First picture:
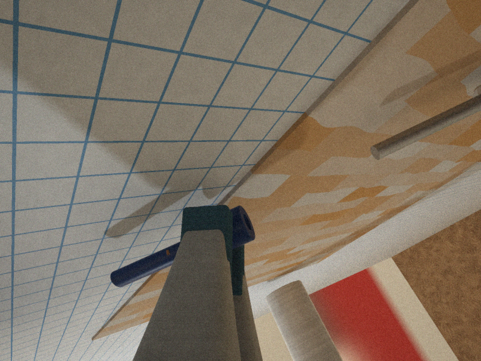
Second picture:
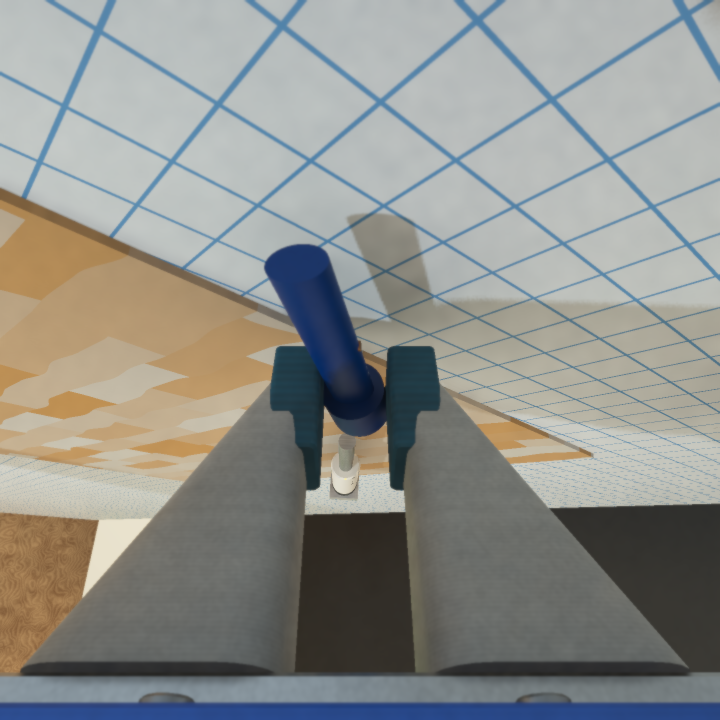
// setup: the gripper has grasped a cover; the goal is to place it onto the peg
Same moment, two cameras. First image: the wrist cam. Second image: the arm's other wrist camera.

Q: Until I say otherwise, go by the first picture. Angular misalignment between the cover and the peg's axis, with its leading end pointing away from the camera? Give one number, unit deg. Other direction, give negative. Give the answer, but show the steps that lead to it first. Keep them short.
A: If it were straight, the cover would be seen about 89° from end-on
It's seen about 102° from end-on
Its tail end leans 102 - 89 = 13° farther from the camera, so its leading end points closer to the camera
Answer: -13
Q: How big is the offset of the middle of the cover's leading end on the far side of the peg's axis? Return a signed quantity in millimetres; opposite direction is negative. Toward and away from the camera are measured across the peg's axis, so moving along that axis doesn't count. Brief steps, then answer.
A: Leading end at (247, 222), peg at (375, 153)
Gap along the axis ≈ 50.2 mm
Pushed straight on, it lands at (382, 157)
Its miss has a component of 4.4 px closer to the camera
Scale that way ≈ 1.35 px/mm
Offset = 4.4 / 1.35 = 3.3 mm
Answer: -3.3
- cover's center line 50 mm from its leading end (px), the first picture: (120, 278)
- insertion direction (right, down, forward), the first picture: [0.90, -0.43, 0.06]
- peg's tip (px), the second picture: (347, 441)
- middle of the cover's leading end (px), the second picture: (360, 409)
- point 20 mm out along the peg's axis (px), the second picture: (348, 426)
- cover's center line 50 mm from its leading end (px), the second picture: (298, 266)
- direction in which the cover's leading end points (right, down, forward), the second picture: [0.17, 0.45, 0.88]
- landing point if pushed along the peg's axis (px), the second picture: (354, 452)
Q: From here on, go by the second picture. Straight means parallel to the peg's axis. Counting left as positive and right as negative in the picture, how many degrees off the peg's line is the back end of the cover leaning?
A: 11°
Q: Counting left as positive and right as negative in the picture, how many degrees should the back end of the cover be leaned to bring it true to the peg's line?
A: -11°
